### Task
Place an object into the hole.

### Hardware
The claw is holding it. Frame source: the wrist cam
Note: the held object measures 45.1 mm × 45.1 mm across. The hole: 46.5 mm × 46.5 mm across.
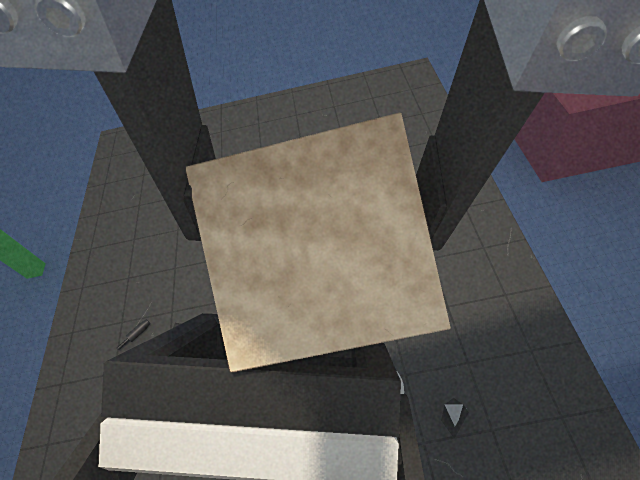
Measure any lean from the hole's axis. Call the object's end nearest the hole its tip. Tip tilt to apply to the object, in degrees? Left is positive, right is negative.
+15°
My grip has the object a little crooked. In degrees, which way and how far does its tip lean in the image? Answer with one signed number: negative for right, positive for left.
-15°
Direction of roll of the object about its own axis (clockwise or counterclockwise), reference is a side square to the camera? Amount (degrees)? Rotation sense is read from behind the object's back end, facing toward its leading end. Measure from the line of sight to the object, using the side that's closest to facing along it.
Clockwise, 5 degrees
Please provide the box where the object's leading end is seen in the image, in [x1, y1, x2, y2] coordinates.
[230, 296, 450, 372]
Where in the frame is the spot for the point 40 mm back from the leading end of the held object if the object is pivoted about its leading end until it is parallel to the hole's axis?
[350, 169]
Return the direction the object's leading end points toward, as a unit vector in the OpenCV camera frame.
[0.22, 0.98, -0.02]
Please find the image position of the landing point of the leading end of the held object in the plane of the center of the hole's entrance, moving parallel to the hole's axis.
[342, 352]
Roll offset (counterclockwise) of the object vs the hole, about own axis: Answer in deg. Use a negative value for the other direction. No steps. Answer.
-3
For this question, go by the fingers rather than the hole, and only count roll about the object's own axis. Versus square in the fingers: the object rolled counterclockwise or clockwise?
Clockwise
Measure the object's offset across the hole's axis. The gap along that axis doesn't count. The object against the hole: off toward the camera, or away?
toward the camera
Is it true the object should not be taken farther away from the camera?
No
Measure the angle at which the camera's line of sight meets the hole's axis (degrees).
77 degrees
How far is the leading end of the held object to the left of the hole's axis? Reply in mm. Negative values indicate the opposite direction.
-18.5
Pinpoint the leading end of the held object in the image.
[343, 327]
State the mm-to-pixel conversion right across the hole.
3.5
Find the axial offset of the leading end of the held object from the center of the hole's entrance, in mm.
6.4 mm
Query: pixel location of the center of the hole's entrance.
[273, 336]
